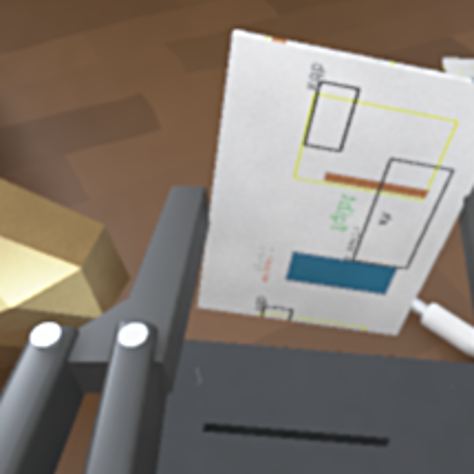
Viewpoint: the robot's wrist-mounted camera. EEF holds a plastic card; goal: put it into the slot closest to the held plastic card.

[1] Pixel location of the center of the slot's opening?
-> [296, 434]

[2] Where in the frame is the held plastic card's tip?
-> [299, 320]

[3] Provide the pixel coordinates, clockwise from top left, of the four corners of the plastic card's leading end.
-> [203, 305], [391, 332], [391, 334], [202, 308]

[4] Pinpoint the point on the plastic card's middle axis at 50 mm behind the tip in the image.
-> [339, 195]

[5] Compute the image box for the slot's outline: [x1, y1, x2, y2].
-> [202, 422, 388, 447]

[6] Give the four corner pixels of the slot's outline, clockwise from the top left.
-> [204, 422], [388, 438], [388, 447], [202, 431]

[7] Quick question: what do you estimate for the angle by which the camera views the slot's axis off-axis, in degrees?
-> 28°

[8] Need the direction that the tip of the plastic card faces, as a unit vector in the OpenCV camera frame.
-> [-0.23, 0.68, 0.70]

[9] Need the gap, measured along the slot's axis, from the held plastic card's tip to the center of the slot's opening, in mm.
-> 44.4 mm

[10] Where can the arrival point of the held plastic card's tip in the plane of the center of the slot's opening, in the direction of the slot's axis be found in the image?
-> [297, 406]

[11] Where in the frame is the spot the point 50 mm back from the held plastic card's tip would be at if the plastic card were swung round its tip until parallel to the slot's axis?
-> [302, 183]

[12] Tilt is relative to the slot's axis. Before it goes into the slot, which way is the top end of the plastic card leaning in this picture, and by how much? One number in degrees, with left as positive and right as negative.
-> -9°

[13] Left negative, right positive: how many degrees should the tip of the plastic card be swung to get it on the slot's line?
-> 9°

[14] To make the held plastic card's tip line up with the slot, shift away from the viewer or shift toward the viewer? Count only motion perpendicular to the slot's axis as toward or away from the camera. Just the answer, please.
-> toward

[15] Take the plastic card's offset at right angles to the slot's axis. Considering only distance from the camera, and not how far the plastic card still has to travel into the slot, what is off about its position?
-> It is too far from the camera

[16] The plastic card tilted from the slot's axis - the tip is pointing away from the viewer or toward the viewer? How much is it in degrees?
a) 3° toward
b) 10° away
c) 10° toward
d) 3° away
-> d

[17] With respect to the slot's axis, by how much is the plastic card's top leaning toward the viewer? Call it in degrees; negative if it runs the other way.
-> 3

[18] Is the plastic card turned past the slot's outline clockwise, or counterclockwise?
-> counterclockwise

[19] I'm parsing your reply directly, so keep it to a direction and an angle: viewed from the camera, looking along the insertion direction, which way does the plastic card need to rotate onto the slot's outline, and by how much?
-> clockwise 3°

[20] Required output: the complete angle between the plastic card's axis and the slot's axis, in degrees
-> 10°
